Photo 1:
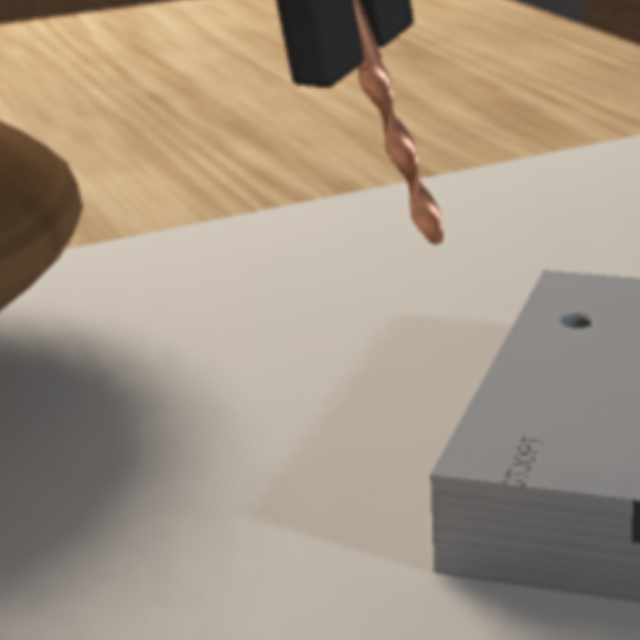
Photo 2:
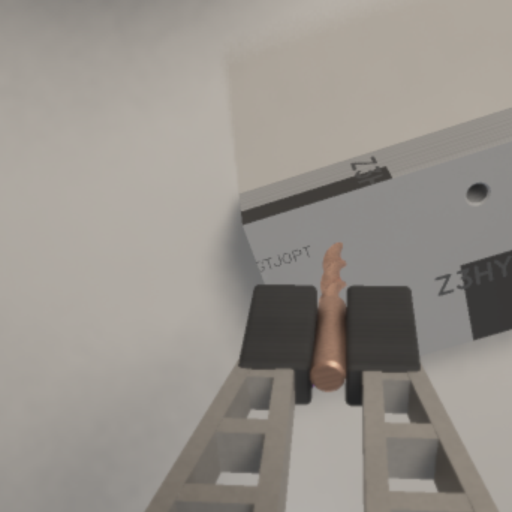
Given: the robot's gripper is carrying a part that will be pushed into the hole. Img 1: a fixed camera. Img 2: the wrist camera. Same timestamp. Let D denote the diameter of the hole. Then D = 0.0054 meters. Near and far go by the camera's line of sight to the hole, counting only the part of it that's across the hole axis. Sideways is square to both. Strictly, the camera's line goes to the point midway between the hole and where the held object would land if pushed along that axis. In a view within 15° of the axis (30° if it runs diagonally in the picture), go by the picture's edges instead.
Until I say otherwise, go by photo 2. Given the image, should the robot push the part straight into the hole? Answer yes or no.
No. Swing the part's back end 2° right and 17° farther from the camera, pivoting on its leading end. Move the part 33 mm right and 23 mm farther from the camera. Then slide it straight in.
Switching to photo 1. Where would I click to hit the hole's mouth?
(577, 320)
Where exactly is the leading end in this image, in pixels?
(435, 240)
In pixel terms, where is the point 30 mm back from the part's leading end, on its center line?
(369, 68)
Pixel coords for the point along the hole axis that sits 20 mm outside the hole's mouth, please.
(576, 218)
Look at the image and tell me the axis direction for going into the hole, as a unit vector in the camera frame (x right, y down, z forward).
[0.03, 0.96, 0.27]
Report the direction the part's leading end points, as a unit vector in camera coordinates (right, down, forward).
[0.33, 0.90, 0.28]
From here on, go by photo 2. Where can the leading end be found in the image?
(335, 251)
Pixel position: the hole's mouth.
(477, 194)
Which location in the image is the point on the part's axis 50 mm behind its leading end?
(328, 359)
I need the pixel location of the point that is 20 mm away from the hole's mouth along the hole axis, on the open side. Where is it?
(506, 235)
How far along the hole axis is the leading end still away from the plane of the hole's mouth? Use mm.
30 mm
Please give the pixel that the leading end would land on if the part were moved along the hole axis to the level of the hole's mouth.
(315, 187)
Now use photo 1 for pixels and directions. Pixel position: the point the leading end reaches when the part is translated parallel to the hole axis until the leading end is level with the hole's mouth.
(441, 409)
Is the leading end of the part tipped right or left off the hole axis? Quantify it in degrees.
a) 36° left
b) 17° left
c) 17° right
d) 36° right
c
